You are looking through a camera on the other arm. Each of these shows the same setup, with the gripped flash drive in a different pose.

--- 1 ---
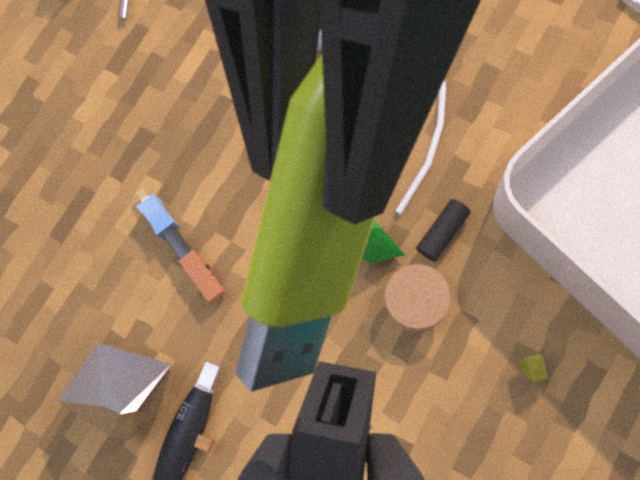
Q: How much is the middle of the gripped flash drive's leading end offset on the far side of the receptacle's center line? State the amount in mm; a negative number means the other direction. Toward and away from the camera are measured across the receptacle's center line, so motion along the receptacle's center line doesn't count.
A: -6.5

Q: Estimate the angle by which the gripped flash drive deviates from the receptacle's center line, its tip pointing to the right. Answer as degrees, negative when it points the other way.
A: -12

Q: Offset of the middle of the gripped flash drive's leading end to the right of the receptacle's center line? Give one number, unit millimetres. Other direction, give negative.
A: -10.0

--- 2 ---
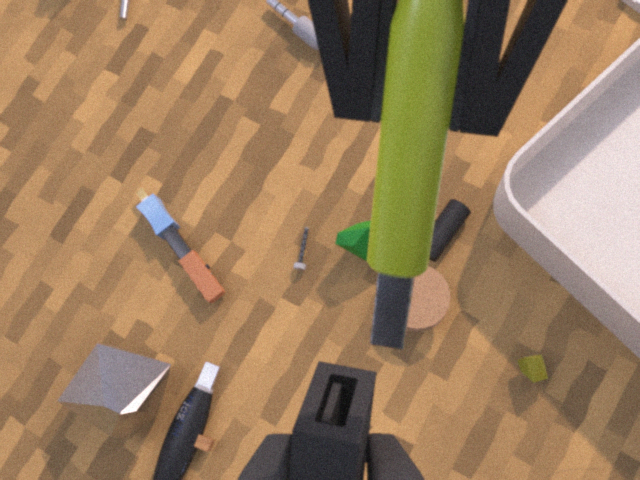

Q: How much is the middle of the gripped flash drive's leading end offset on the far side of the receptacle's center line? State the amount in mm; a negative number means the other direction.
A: -5.8

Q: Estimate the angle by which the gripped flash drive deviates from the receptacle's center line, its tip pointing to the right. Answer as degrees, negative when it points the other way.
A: 0

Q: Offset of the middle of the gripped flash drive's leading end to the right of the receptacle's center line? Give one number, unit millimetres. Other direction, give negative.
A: 7.0

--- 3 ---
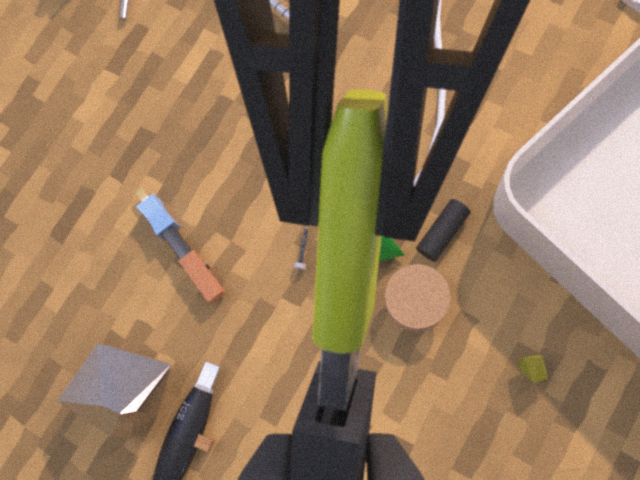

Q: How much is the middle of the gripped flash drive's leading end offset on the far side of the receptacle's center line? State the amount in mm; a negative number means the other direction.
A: 0.2

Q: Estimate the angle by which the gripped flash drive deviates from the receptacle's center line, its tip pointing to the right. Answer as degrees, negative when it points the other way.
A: 0

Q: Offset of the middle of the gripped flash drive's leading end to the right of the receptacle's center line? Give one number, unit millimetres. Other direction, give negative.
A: 0.1

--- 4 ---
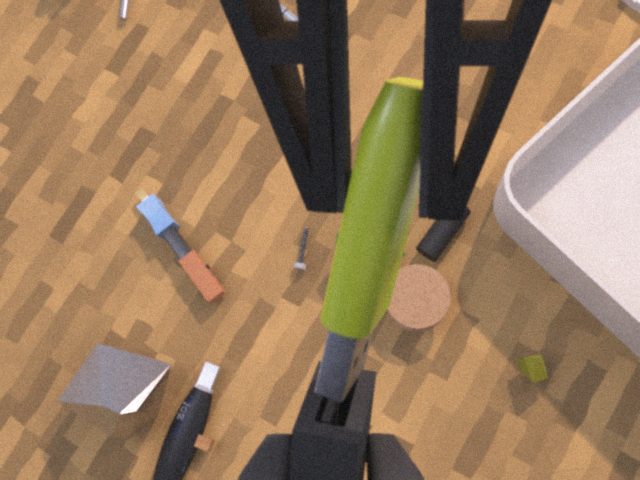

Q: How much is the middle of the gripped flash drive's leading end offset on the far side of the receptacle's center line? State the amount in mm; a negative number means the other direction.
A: -1.7

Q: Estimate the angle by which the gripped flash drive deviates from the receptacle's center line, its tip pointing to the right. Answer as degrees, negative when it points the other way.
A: -7

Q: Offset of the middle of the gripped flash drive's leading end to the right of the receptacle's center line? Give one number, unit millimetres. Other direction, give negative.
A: 0.2

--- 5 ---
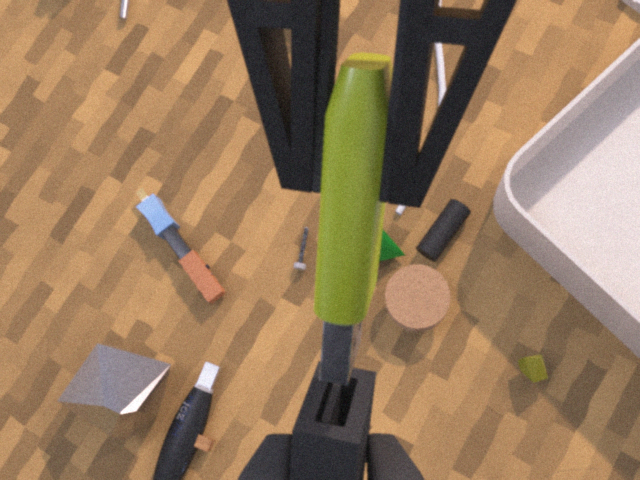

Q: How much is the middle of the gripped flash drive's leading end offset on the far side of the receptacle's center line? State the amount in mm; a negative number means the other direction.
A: 0.0

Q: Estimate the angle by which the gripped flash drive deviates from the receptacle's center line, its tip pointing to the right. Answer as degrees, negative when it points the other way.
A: 0

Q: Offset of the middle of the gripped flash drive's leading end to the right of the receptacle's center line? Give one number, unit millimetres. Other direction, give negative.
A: 0.0

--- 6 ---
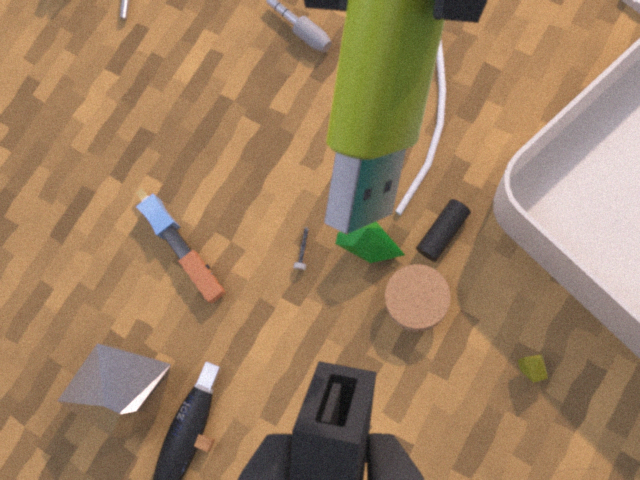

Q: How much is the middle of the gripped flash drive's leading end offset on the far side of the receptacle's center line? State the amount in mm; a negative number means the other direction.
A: 5.6

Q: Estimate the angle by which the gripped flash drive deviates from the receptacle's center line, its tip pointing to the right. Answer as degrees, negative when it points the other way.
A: -5

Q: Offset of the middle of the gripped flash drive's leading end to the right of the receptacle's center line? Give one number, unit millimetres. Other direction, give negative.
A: 0.9

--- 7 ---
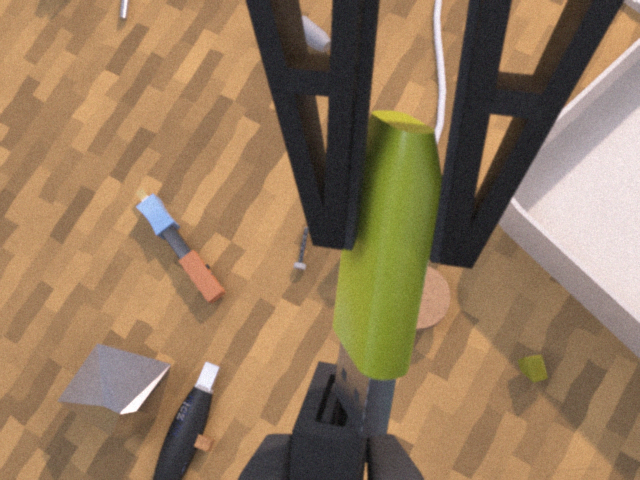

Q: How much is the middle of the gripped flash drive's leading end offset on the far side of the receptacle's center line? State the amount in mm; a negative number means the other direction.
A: -3.5

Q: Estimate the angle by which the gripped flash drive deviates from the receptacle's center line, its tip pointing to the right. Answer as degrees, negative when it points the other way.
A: -2

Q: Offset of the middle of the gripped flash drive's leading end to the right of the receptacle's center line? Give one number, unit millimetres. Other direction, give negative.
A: 3.7

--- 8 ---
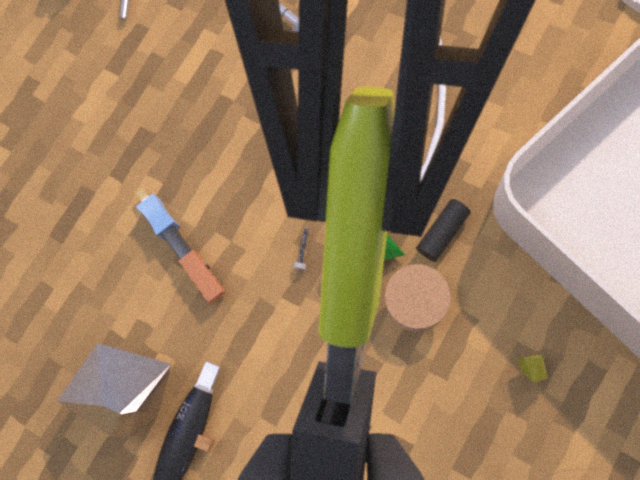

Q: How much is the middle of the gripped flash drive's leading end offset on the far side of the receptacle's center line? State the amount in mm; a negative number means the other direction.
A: 1.5

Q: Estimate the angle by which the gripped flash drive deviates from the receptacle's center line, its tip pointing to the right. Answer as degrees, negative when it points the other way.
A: 0

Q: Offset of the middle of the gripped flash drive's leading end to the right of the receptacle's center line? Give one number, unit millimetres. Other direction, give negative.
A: 0.8
